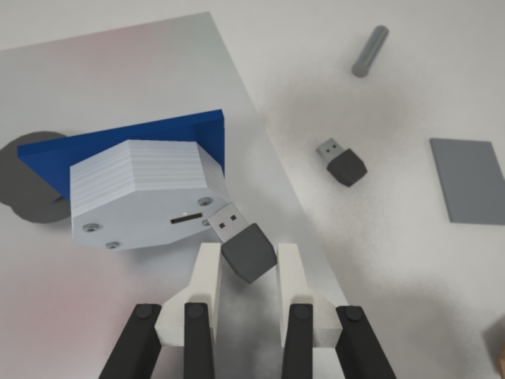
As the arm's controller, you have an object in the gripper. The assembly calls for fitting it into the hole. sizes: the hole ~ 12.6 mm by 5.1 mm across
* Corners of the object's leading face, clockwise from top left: (206, 218), (232, 201), (232, 204), (207, 221)
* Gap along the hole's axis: 3.3 mm
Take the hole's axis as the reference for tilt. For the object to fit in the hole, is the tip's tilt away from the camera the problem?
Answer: No
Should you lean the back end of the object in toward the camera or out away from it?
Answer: toward
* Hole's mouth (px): (186, 218)
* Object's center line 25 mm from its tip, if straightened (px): (235, 274)
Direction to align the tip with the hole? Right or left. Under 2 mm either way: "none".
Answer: Left
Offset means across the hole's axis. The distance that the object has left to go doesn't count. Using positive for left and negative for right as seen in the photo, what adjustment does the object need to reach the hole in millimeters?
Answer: +13.4 mm
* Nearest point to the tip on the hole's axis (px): (188, 225)
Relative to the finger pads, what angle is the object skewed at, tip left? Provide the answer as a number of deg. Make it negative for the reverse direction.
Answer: +36
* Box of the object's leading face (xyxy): [206, 201, 232, 221]
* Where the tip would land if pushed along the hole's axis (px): (217, 203)
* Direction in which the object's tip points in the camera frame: [-0.58, -0.78, 0.23]
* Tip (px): (219, 211)
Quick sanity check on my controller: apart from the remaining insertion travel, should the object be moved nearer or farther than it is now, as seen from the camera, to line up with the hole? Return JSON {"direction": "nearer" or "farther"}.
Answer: {"direction": "farther"}
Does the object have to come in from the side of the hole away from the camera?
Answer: No
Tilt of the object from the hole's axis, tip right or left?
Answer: Left
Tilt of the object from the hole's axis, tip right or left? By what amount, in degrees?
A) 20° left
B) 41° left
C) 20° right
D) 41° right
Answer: A
